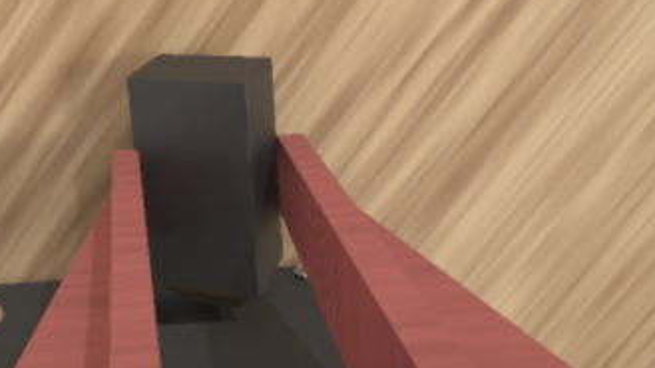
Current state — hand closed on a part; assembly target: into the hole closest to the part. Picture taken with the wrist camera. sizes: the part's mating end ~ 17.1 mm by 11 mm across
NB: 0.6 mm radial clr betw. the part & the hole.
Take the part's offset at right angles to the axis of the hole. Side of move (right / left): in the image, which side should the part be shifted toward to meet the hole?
Left

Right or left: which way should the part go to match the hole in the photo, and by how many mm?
Left, 6 mm

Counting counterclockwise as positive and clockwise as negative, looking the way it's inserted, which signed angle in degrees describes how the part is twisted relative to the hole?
-26°

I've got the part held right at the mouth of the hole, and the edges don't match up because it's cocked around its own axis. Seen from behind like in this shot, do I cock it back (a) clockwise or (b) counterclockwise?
b

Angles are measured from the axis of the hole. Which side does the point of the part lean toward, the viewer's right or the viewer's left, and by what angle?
The viewer's right, 2°

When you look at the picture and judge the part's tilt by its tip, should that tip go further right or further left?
The tip should go further left.
